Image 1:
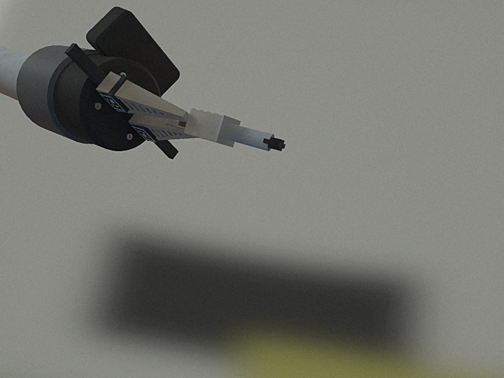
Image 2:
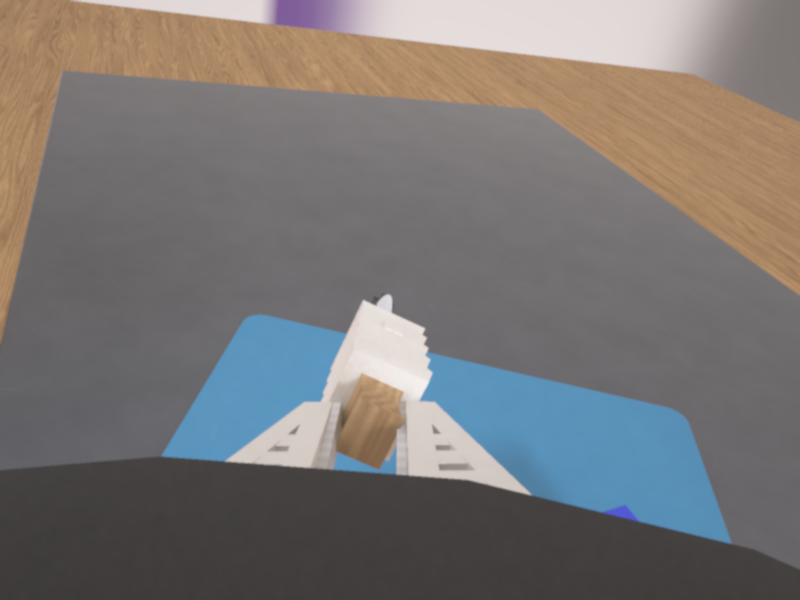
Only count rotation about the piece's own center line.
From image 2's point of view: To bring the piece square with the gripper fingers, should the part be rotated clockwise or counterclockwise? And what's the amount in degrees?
counterclockwise, 25°
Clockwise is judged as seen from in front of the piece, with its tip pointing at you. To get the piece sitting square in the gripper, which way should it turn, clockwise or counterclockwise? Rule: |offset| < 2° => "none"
clockwise
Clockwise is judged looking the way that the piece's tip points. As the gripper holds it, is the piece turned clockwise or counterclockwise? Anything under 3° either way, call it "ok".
clockwise
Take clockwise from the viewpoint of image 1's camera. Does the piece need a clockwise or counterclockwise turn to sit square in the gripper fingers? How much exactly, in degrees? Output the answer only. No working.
clockwise, 25°
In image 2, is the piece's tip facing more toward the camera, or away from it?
away
